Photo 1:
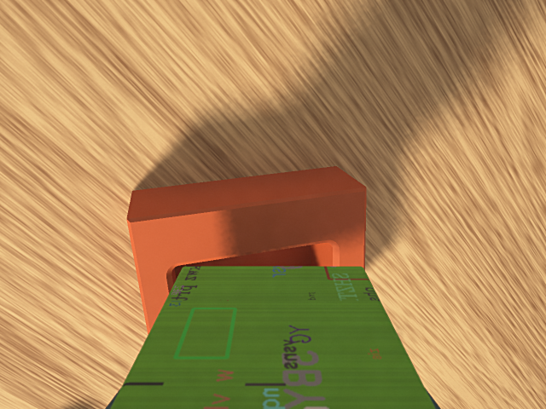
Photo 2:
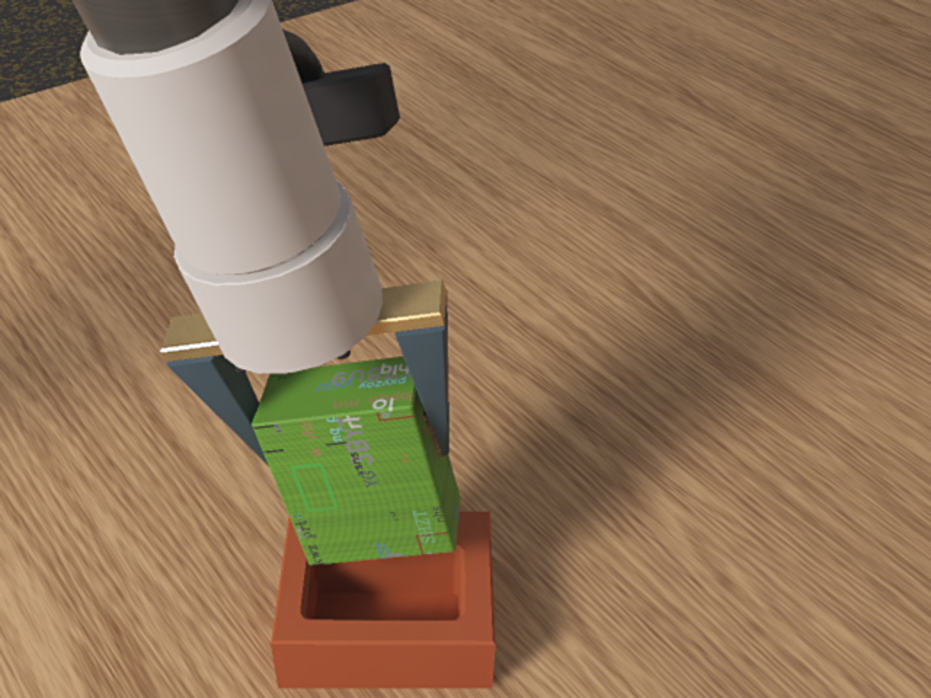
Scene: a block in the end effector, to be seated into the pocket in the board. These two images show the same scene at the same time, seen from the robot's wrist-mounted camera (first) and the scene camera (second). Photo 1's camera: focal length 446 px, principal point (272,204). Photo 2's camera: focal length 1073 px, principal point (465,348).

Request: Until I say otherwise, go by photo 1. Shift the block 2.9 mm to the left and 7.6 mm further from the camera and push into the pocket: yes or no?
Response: No. Swing the block's tail end 10.7° to the right and 9.5° further from the camera, pivoting on its leading end. Roll it 3.9° anticlockwise, as seen from its tail end. Then make that move, and push it straight in.

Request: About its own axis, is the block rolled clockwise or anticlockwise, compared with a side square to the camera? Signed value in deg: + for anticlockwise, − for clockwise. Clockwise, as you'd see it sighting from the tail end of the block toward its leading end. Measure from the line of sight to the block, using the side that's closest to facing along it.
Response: 0.0
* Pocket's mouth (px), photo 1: (258,295)
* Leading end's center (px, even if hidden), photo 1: (272,309)
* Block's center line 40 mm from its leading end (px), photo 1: (272,385)
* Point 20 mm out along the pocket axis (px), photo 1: (270,325)
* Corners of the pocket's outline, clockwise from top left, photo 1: (170,269), (334,243), (335,318), (182,347)
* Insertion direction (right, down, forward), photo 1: [-0.23, -0.33, 0.92]
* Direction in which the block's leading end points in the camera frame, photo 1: [0.00, -0.25, 0.97]
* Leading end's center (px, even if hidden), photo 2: (386,530)
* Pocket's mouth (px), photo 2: (384,581)
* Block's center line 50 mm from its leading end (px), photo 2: (354,437)
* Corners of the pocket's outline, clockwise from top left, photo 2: (312,547), (460,547), (460,616), (304,616)
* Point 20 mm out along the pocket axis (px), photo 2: (383,550)
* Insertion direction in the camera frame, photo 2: [-0.03, 0.75, 0.66]
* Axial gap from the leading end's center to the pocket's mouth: 22.8 mm
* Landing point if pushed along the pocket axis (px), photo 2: (387,565)
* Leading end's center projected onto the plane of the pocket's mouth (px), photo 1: (259,277)

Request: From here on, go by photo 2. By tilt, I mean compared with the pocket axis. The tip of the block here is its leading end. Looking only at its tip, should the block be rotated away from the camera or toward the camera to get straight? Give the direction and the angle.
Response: Away from the camera, 7.3°

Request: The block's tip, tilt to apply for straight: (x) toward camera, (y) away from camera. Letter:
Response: y
